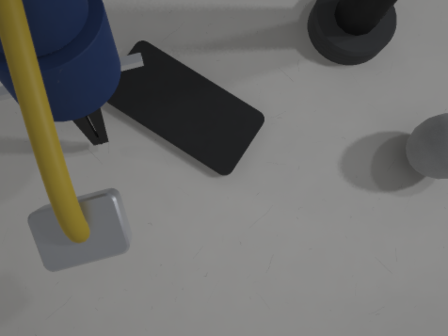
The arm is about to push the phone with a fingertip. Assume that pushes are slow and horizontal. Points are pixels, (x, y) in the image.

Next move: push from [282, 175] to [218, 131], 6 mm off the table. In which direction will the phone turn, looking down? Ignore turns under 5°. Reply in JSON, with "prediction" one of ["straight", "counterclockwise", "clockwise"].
{"prediction": "straight"}

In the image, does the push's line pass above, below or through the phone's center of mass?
Through it

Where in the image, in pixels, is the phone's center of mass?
[183, 107]

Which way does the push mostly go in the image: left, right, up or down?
left
